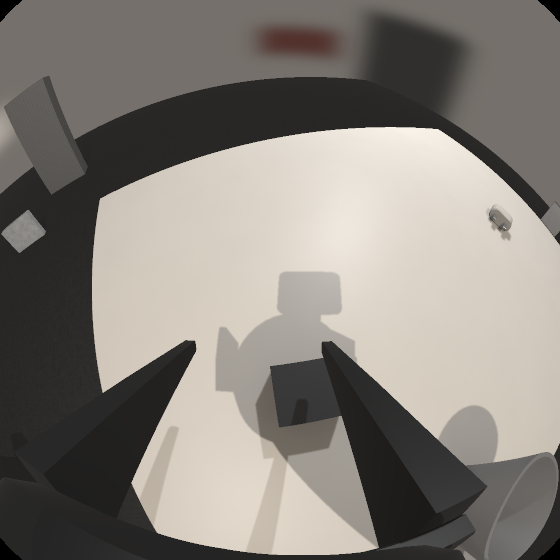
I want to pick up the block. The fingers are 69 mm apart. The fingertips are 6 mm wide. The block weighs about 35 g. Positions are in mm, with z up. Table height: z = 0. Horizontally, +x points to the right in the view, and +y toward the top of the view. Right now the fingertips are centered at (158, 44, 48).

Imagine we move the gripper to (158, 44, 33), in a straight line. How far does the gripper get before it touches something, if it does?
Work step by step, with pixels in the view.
Path of the gripper's tip: (257, 347) to (259, 353)
Height above the table: 48 mm to 33 mm
Nothing is in the way.
Answer: All the way
